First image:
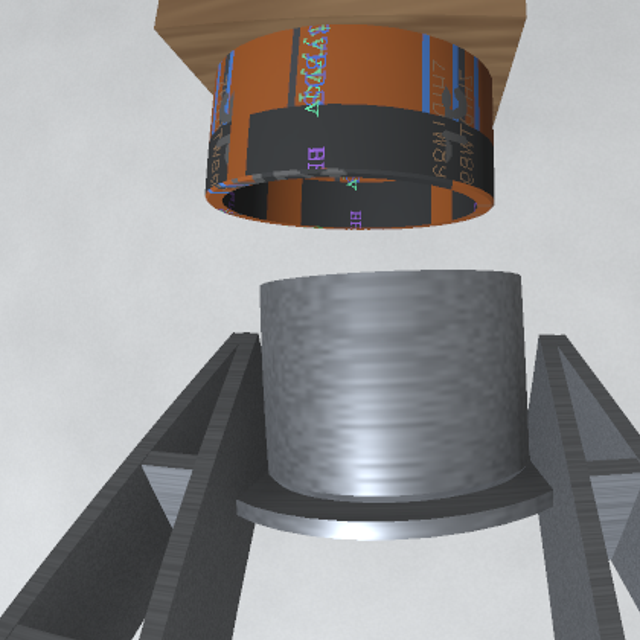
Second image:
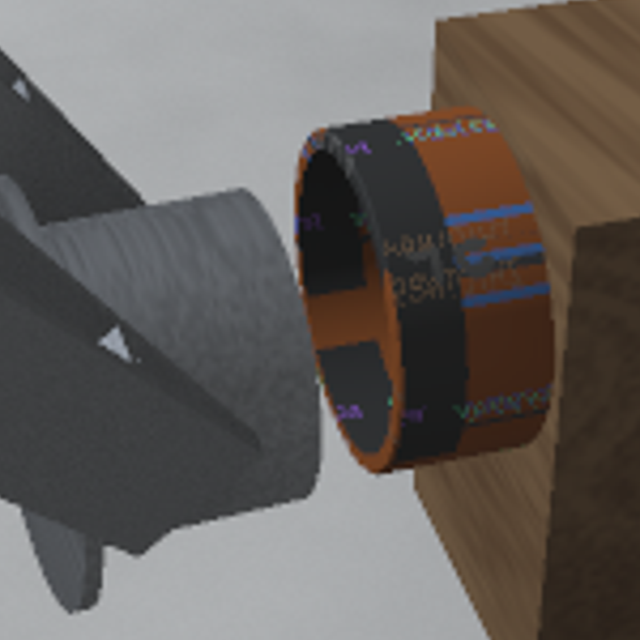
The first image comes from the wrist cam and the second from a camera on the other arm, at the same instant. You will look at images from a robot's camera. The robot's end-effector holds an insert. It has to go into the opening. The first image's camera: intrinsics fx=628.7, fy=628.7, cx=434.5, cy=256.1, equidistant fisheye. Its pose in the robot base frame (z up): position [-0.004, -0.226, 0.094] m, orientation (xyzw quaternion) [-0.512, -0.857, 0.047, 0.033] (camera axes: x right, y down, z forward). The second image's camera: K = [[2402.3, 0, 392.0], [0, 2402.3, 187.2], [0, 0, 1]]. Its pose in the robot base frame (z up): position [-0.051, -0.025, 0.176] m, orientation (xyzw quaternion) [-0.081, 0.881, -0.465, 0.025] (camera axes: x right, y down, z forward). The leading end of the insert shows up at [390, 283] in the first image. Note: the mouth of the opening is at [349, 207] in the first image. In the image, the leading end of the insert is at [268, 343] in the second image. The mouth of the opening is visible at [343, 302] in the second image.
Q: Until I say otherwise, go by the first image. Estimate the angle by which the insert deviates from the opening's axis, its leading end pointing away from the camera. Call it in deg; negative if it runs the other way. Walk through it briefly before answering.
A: If it were straight, the insert would be seen about 86° from end-on
It's seen about 86° from end-on
Its tail end leans 86 - 86 = 0°
Final answer: 0
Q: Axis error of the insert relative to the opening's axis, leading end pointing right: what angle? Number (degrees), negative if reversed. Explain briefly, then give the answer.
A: Leading end at [390, 283]
20 mm back along its center line: [396, 428]
If it were straight, that would be at [389, 428]
The difference has a component of 7.0 px right
At about 7.29 px/mm, that's 7.0 / 7.29 = 1.0 mm
Its tail end leans asin(1.0 / 20) = 3° that way, so its leading end points left
Final answer: -3
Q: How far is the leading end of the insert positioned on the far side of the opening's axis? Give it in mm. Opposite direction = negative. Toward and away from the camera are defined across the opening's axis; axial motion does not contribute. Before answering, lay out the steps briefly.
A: The first image: leading end at [390, 283], opening at [349, 207]
The second image: leading end at [268, 343], opening at [343, 302]
Let g be the gap along the axis, d the offset away from the first image's camera, and s the offset to the right in the first image
s ≈ 5.8 mm
In the first image it looks 10.3 mm out along the axis: 0.98 g + 0.19 d - 0.01 s = 10.3
In the second image it looks 3.2 mm across the axis (down is positive): 0.72 d + 0.7 s = 3.2
Solving: g = 10.8 mm, d = -1.2 mm
Final answer: -1.2
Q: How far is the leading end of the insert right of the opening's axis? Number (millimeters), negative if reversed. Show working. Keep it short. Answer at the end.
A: Leading end at [390, 283], opening at [349, 207]
Gap along the axis ≈ 10.7 mm
Pushed straight in, it lands at [391, 206]
Its miss has a component of 41.4 px right
Scale that way ≈ 7.11 px/mm
Offset = 41.4 / 7.11 = 5.8 mm
Final answer: 5.8
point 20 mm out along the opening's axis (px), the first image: [347, 350]
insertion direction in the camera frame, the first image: [0.00, -0.99, 0.12]
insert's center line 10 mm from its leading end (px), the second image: [183, 362]
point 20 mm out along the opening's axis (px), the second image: [175, 331]
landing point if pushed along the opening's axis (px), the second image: [358, 327]
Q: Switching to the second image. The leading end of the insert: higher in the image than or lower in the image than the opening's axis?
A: lower
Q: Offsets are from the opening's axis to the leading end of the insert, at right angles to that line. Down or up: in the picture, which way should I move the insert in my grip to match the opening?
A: up
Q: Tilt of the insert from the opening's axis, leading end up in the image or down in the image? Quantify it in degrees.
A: up, 2 deg
